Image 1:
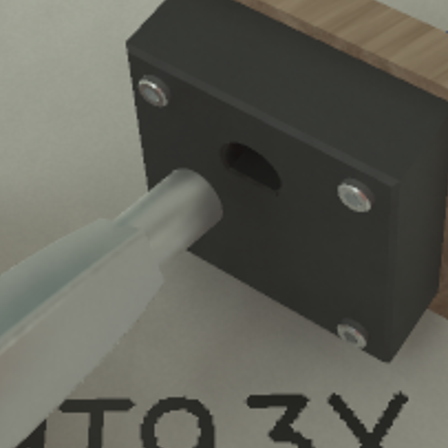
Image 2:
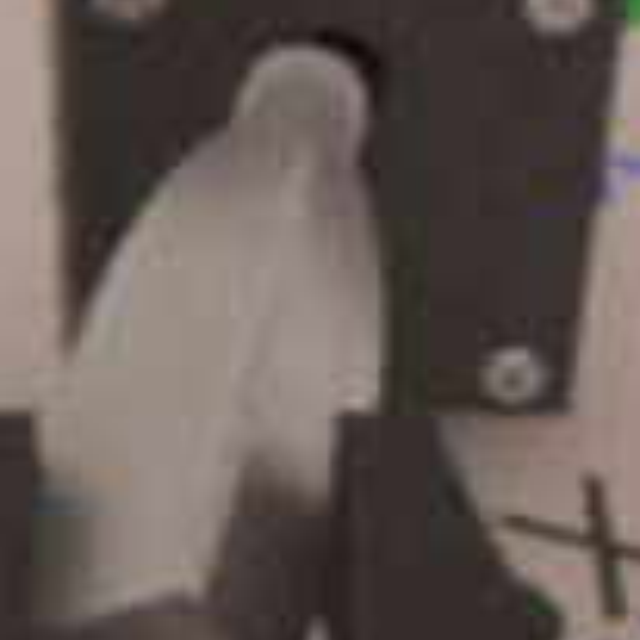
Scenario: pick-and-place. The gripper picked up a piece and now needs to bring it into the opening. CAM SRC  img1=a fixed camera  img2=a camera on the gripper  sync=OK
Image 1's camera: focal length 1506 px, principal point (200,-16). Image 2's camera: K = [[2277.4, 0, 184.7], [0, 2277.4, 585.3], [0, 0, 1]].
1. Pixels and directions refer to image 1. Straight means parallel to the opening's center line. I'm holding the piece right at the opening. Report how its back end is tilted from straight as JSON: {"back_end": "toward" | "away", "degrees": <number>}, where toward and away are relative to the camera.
{"back_end": "toward", "degrees": 5}
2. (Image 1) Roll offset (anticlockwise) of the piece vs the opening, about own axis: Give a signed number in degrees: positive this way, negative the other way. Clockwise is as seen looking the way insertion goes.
26
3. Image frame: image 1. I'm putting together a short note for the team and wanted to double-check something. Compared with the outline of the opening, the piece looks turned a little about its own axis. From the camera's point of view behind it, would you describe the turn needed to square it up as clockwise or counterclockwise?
Clockwise
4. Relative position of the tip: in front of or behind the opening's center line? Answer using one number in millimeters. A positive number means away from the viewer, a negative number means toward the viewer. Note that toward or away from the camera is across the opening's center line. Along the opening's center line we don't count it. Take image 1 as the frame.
-2.7
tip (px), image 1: (197,196)
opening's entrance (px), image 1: (250,169)
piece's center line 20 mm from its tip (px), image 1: (91,284)
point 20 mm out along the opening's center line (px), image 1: (165,275)
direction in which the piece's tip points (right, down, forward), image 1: [0.66, -0.47, 0.58]
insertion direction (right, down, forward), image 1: [0.58, -0.62, 0.53]
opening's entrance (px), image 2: (325,87)
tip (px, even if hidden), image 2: (303,105)
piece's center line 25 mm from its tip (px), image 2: (264,248)
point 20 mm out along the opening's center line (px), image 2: (327,227)
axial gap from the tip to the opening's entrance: 9.6 mm
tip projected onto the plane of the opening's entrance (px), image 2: (303,42)
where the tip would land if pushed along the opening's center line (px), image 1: (238,147)
